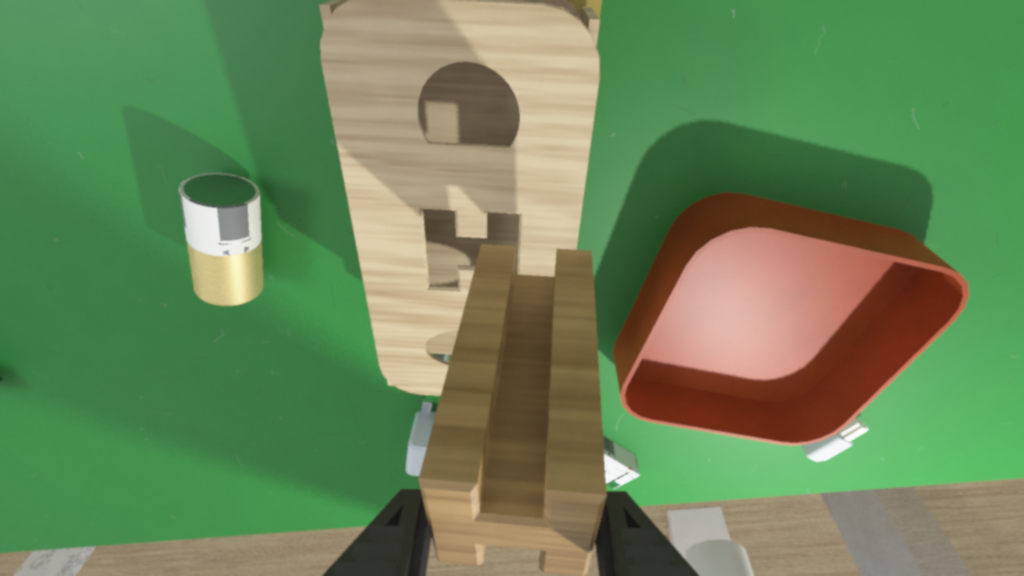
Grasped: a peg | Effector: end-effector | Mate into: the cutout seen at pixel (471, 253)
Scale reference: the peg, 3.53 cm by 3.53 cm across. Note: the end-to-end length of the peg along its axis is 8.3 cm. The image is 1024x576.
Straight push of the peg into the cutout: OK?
No. Swing the peg's back end 3° right, pivoting on its leading end. Shift the peg 24.4 mm left and 6.1 mm to the far side. Then push it straight in.
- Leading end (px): (534, 288)
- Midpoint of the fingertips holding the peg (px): (513, 499)
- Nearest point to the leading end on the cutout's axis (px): (463, 294)
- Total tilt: 3°
